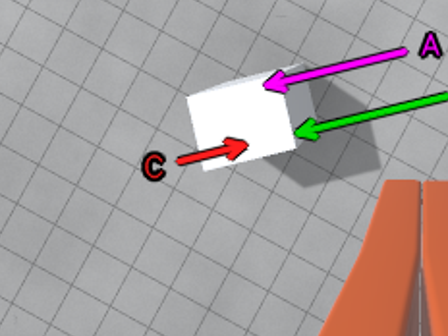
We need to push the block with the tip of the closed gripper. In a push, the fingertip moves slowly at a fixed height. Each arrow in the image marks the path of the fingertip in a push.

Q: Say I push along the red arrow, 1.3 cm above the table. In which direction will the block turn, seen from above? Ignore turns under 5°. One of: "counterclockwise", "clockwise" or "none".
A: counterclockwise
